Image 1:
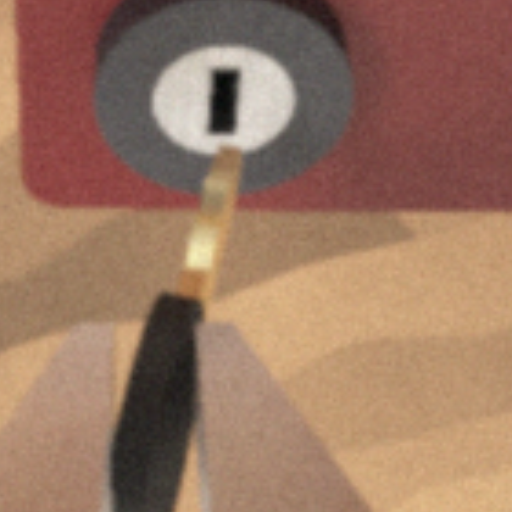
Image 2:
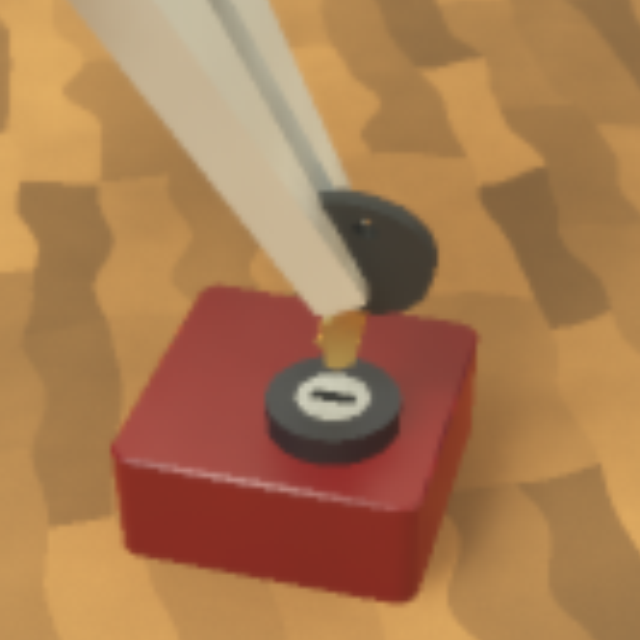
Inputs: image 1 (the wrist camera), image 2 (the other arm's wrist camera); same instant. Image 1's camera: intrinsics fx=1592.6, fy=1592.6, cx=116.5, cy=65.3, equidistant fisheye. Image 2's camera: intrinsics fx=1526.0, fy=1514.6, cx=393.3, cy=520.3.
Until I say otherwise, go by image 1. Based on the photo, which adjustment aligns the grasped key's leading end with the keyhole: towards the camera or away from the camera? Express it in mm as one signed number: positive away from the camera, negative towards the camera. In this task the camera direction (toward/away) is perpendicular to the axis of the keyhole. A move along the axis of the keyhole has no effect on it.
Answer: 0.2

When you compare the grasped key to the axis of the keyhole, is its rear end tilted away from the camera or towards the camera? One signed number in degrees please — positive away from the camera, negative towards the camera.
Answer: 12

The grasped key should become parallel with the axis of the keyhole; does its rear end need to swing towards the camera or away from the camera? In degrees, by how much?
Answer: Towards, 12°

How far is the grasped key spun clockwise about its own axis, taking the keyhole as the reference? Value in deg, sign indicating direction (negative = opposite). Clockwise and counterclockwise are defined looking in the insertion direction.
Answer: -2

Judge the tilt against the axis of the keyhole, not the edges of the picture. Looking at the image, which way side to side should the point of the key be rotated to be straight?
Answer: Left

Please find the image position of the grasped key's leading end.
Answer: (230, 152)

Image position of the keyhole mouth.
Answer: (223, 101)

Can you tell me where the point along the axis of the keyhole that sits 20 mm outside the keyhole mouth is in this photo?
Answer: (232, 248)

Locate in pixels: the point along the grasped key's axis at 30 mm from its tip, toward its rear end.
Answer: (157, 436)

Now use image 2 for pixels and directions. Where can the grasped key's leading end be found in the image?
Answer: (332, 363)

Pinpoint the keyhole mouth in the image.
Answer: (333, 397)

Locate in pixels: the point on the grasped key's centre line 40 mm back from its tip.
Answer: (368, 219)

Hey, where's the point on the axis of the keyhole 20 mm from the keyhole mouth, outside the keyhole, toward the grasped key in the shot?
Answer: (332, 309)

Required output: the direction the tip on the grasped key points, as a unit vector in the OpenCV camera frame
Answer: [-0.18, 0.50, 0.85]

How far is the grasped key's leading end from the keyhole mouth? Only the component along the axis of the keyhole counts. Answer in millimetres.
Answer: 7.6 mm

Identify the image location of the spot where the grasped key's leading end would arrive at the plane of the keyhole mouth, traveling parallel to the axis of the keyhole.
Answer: (332, 395)

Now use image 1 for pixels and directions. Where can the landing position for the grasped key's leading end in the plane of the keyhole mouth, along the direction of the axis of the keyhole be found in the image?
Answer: (227, 99)

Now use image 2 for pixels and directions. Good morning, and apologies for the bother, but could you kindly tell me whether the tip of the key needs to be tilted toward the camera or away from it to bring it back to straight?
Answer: Toward
